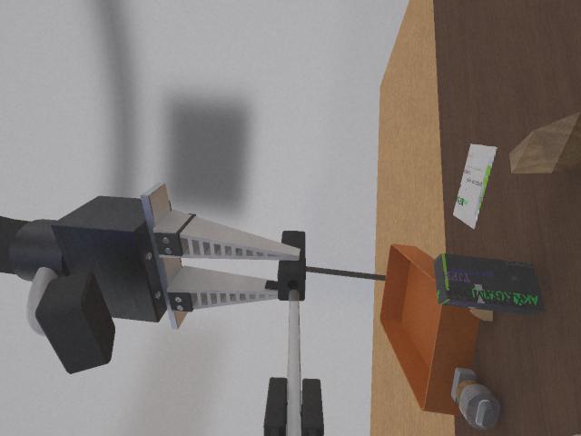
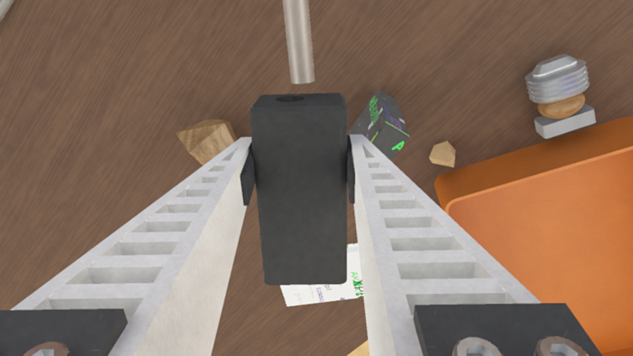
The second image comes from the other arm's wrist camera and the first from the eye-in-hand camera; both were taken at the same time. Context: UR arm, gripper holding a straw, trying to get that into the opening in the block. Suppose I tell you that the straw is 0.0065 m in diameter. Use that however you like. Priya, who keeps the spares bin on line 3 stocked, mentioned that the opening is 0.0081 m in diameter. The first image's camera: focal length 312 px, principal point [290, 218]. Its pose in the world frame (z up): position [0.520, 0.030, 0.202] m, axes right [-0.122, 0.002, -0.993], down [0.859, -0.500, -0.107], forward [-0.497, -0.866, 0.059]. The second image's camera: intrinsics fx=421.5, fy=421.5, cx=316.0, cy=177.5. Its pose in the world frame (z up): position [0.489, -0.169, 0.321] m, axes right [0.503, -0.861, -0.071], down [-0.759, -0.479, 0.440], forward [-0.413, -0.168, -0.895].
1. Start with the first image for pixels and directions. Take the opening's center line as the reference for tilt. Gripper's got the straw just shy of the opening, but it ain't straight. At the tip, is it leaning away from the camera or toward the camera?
Away

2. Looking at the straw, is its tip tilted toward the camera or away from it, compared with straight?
away

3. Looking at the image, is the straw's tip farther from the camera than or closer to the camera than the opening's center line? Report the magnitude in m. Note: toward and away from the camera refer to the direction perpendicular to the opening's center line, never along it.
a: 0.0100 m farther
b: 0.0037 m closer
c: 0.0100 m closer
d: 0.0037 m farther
d

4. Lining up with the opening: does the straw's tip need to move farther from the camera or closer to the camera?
closer

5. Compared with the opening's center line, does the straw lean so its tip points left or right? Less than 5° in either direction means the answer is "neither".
neither

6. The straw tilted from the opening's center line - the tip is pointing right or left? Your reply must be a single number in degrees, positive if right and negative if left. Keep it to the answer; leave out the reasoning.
-1
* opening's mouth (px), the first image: [293, 284]
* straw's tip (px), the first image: [294, 293]
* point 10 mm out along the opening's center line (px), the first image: [293, 295]
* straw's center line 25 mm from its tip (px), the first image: [294, 320]
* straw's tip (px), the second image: [303, 81]
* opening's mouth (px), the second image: [290, 98]
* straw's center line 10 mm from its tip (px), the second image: [299, 43]
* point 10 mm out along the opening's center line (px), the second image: [288, 61]
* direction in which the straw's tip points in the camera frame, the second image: [0.08, 0.93, 0.35]
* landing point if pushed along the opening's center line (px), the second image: [303, 98]
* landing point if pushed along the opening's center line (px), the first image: [294, 289]
